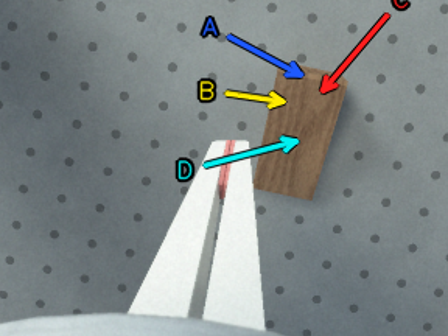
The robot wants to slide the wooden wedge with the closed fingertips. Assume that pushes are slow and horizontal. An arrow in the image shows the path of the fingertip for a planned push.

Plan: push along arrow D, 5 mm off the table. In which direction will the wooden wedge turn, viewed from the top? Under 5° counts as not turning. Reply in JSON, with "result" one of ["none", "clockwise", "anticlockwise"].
{"result": "anticlockwise"}
